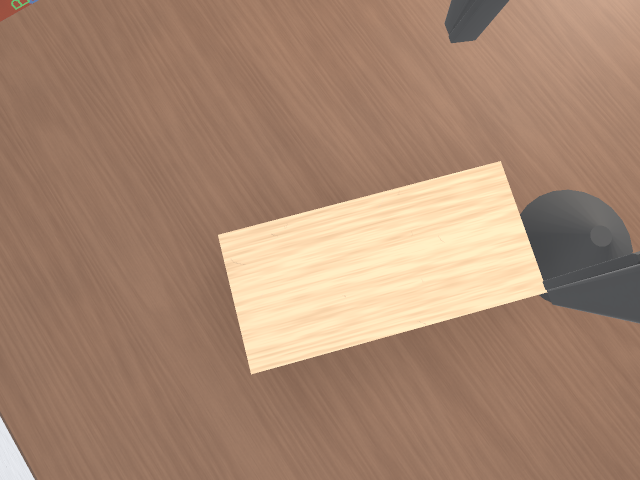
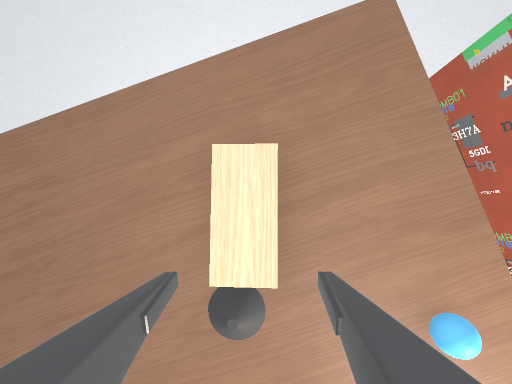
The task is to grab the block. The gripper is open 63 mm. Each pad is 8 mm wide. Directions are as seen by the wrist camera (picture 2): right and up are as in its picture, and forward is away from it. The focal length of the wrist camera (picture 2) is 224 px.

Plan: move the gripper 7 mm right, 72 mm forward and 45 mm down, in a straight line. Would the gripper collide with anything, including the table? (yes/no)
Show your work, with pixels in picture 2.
Path of the gripper's tip: (246, 278) to (260, 300)
Height above the table: 112 mm to 37 mm
Nothing is in the way.
Answer: no

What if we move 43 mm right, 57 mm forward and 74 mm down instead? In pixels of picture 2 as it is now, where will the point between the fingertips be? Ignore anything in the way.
(311, 352)

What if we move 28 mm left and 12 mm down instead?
(183, 306)

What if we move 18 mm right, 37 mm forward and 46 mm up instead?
(277, 181)
